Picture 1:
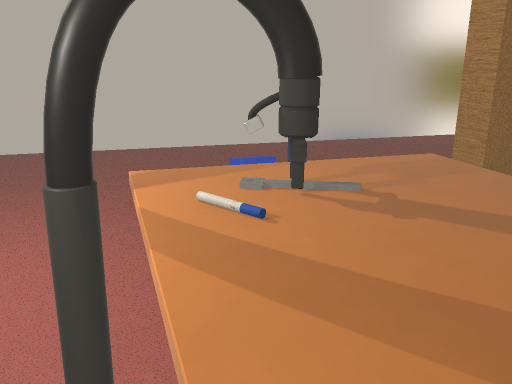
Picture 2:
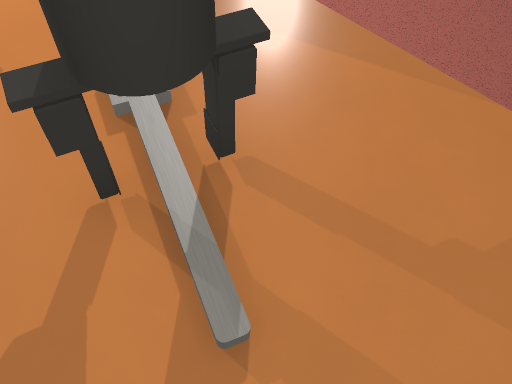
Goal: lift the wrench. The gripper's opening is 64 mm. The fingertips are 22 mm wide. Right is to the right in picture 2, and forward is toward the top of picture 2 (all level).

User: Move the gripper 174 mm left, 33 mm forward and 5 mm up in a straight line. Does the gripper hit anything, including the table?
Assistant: Yes.
